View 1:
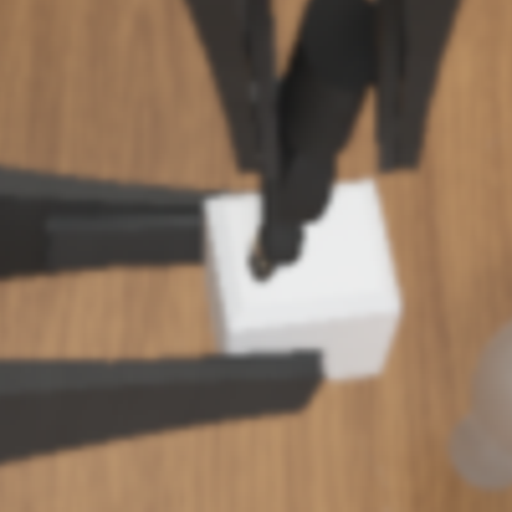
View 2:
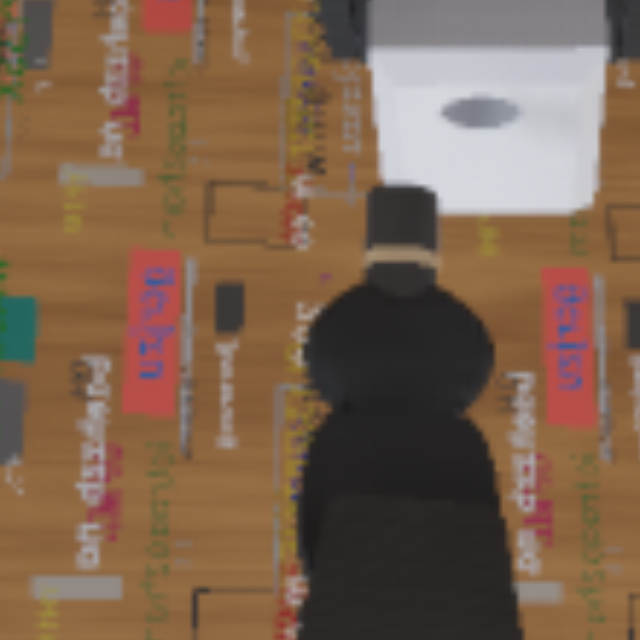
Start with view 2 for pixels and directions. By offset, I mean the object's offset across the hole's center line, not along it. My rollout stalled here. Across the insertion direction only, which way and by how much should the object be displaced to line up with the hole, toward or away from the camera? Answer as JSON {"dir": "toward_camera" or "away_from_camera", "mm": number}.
{"dir": "away_from_camera", "mm": 2}
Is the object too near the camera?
Yes
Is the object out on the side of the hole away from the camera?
No
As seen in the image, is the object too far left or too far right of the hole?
Too far left
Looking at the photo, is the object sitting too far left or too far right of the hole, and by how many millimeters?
Too far left, 7 mm
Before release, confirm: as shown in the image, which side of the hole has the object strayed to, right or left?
Left
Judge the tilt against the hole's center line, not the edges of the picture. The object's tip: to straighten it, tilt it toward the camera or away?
Away, by 7°.
